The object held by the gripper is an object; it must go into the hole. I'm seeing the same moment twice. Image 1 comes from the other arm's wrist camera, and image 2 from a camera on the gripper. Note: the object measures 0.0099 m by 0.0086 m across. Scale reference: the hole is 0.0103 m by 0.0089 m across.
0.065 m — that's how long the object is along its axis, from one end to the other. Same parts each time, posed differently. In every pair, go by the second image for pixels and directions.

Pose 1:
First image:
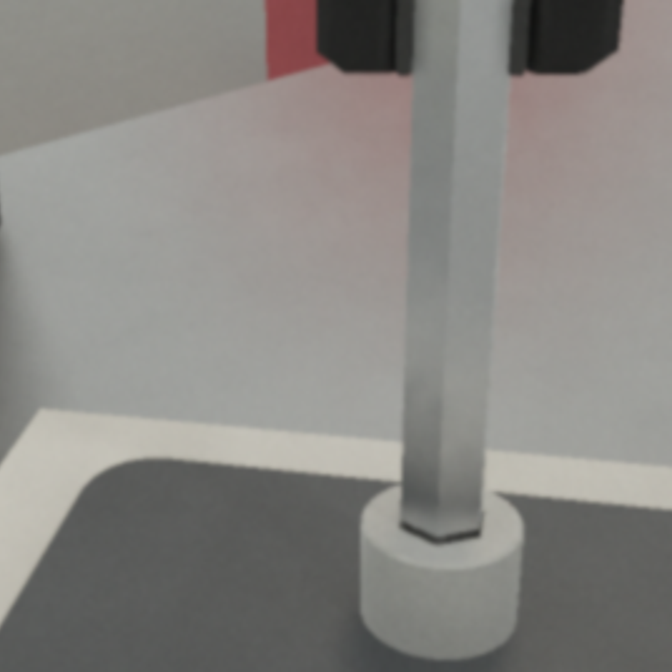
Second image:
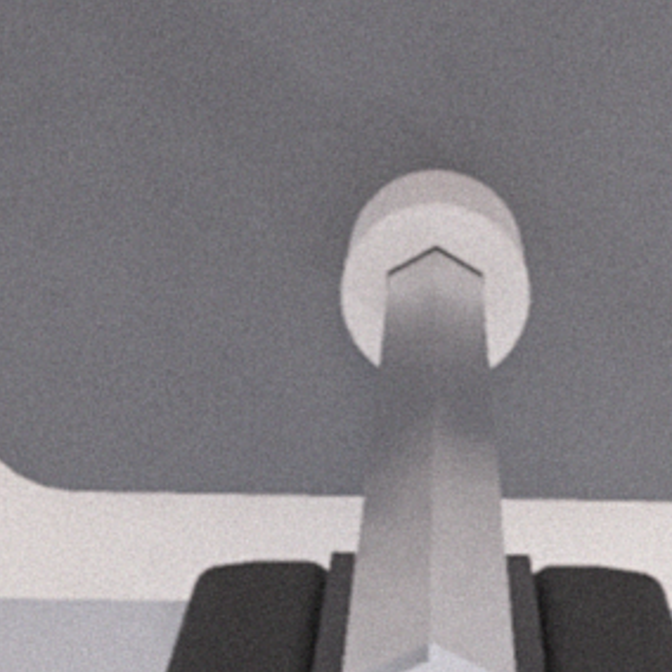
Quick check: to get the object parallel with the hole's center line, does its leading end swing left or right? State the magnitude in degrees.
0°
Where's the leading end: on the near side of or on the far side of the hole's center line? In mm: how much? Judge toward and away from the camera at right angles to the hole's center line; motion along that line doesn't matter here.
0.0 mm
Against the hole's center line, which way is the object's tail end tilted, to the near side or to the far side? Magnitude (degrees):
0°
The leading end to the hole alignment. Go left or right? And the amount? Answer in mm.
0.0 mm
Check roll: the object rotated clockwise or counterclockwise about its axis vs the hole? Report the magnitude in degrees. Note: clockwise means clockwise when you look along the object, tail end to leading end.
0°
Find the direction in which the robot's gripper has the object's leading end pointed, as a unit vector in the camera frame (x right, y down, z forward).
[-0.01, -0.50, 0.86]

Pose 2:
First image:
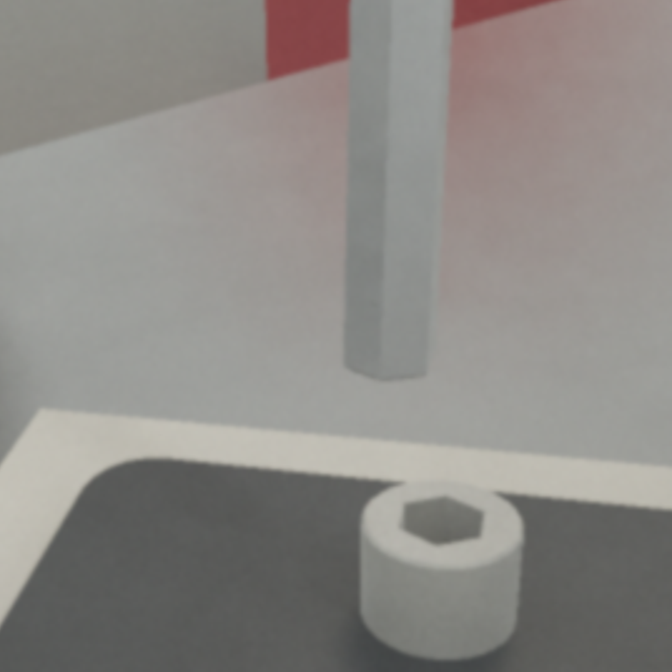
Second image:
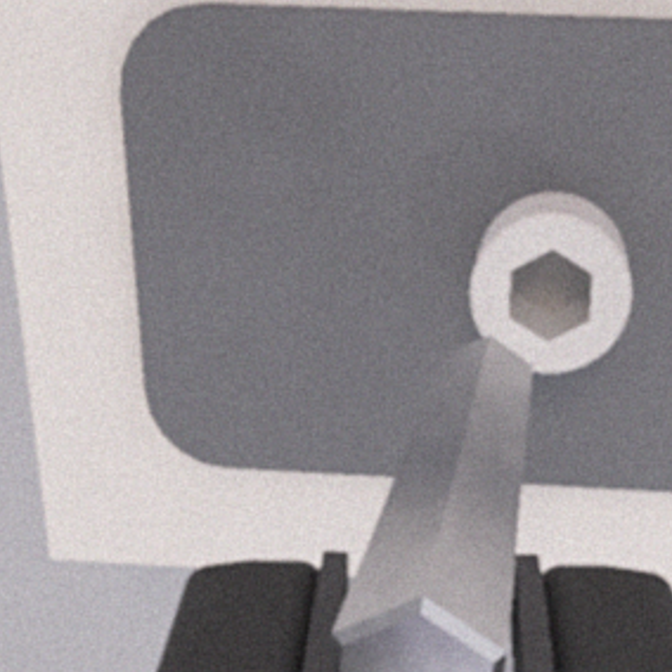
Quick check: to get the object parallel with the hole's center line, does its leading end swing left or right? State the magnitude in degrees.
0°
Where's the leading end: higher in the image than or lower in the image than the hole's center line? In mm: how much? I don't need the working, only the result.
lower, 3.3 mm
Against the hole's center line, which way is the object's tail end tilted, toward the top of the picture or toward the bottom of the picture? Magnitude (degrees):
up, 5°
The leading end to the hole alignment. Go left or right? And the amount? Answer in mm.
right, 5.8 mm
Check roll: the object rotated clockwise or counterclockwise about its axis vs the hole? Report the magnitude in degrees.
clockwise, 3°
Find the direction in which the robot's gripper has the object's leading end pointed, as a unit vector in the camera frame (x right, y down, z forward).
[0.07, -0.36, 0.93]

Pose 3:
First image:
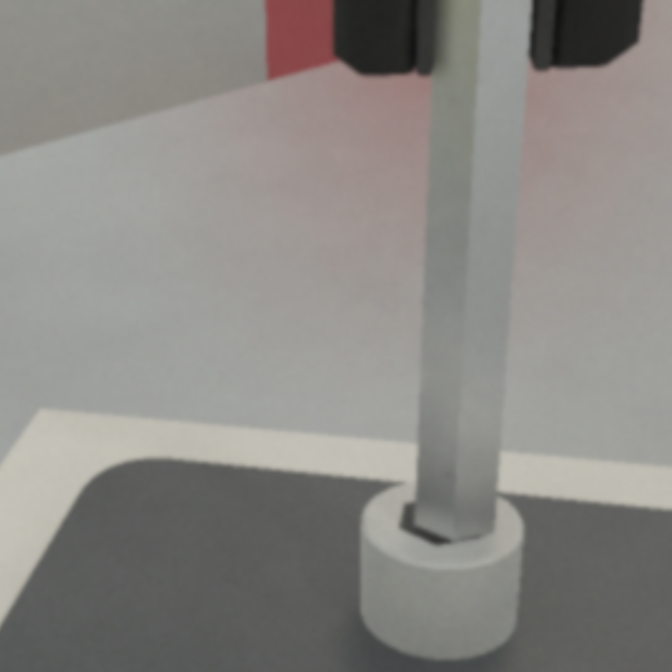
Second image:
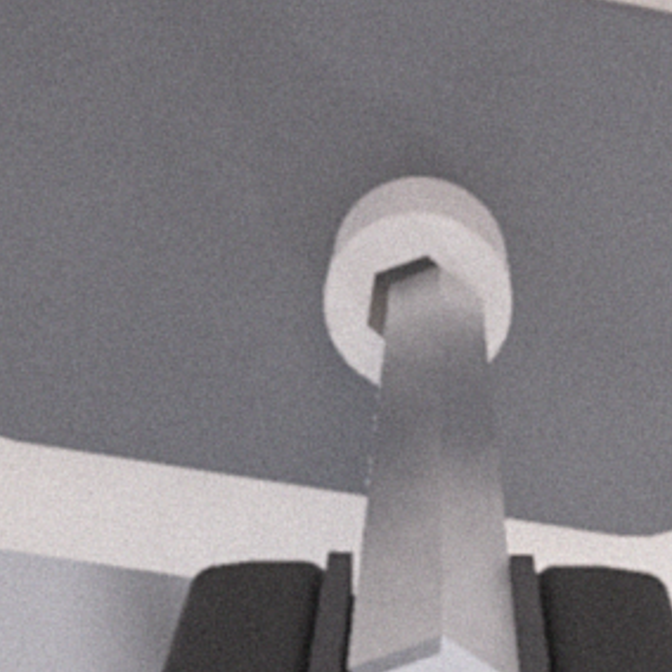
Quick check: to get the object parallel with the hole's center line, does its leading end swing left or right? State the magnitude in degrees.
0°
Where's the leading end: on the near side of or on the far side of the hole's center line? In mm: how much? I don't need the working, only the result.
far side, 0.5 mm
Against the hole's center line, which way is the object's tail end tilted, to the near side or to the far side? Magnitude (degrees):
near side, 2°
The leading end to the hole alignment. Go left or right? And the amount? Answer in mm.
left, 1.5 mm
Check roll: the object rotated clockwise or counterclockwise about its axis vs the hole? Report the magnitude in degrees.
counterclockwise, 2°
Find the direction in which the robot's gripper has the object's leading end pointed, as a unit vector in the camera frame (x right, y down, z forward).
[-0.02, -0.48, 0.88]

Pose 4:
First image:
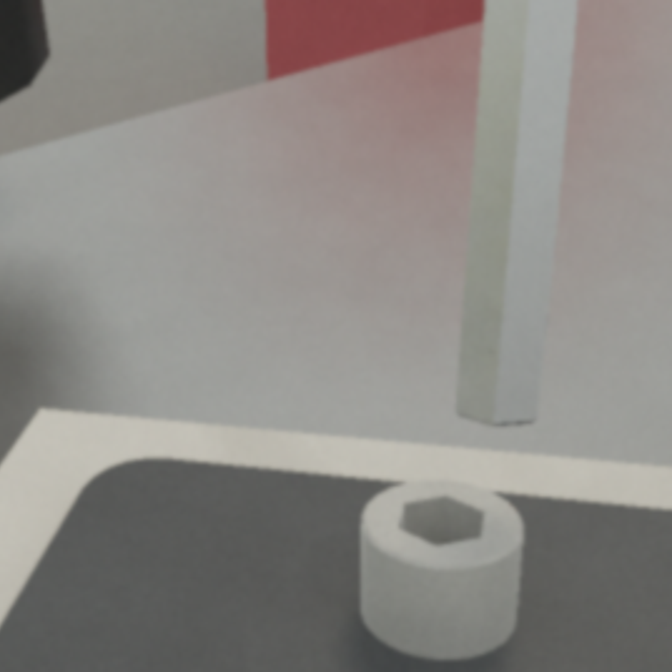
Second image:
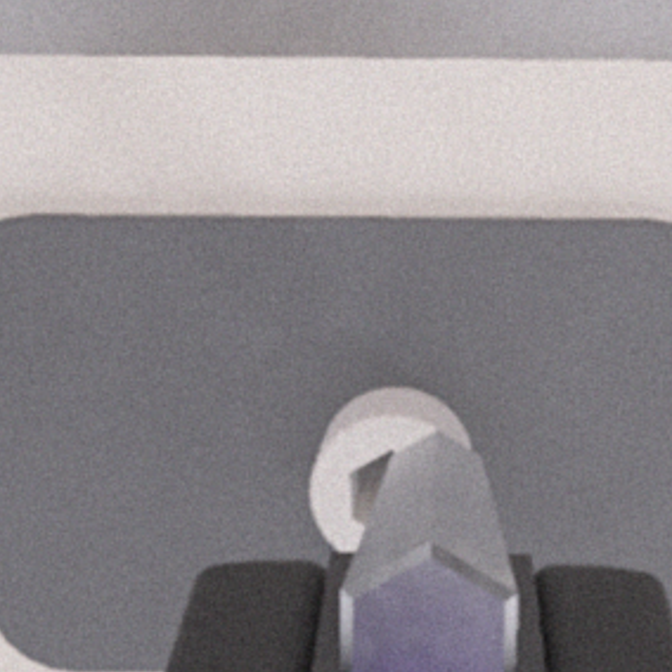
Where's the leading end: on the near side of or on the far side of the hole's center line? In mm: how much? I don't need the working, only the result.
near side, 5.9 mm
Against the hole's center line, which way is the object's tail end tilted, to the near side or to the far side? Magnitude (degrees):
near side, 10°
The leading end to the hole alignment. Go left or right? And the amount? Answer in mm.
left, 4.4 mm
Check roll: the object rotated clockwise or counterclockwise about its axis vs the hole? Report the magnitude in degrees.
clockwise, 1°
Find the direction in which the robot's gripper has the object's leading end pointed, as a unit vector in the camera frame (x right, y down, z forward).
[-0.01, -0.19, 0.98]

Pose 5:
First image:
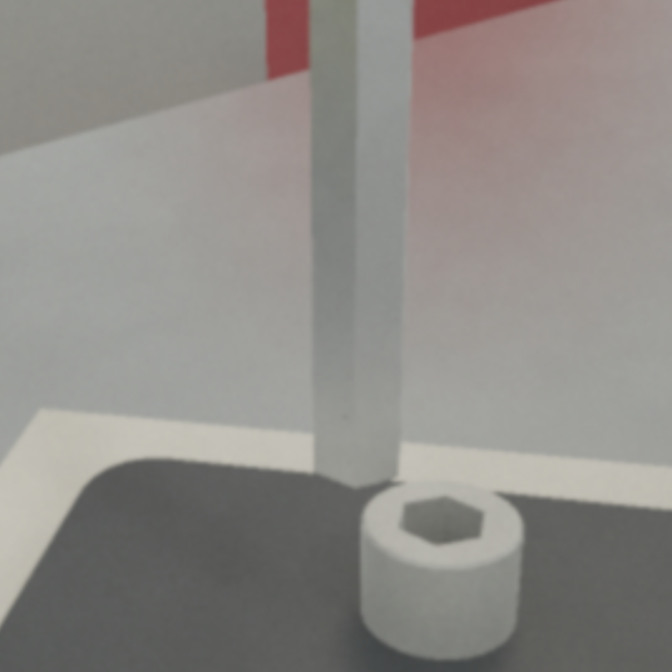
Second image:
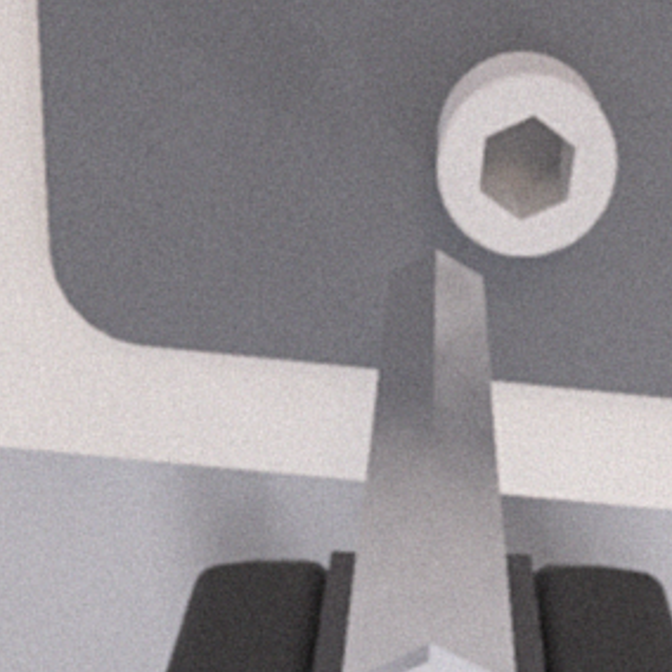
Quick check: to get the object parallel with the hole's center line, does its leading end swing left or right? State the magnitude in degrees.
0°
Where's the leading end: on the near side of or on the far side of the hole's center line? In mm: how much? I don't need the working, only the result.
far side, 8.0 mm
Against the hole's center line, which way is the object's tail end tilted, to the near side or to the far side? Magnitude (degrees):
0°
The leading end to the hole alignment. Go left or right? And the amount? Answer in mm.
right, 9.8 mm
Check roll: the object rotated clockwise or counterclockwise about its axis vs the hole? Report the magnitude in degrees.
counterclockwise, 5°
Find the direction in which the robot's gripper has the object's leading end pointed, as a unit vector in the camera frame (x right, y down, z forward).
[-0.01, -0.51, 0.86]
